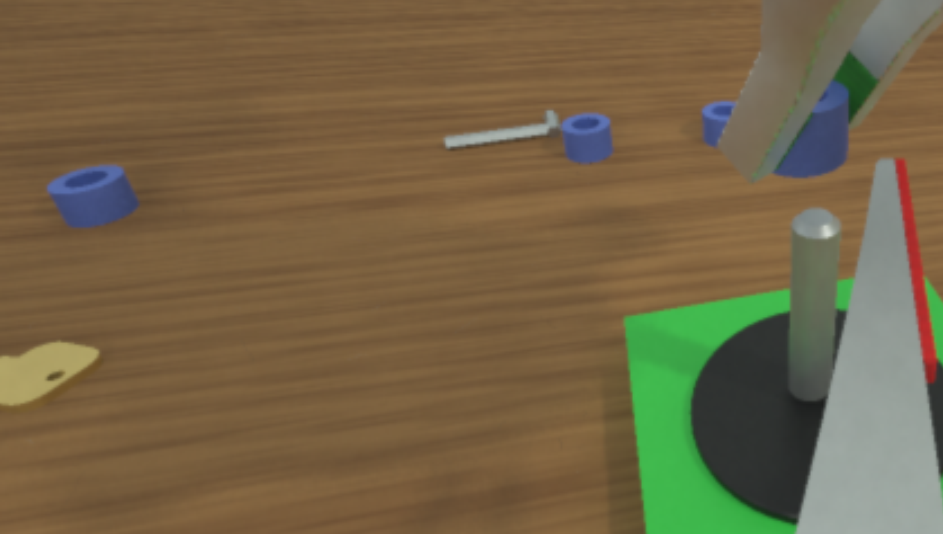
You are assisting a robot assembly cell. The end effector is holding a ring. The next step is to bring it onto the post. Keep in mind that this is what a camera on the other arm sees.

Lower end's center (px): (801, 155)
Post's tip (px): (816, 217)
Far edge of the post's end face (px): (816, 208)
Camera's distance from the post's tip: 17.1 cm
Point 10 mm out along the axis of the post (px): (817, 181)
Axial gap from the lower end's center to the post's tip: 15.0 mm
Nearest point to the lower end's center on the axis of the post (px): (818, 162)
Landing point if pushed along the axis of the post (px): (799, 209)
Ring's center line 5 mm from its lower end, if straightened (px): (801, 136)
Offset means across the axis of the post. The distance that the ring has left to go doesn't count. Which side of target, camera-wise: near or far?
Far.
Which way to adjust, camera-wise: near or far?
Near.
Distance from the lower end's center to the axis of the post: 5.0 mm
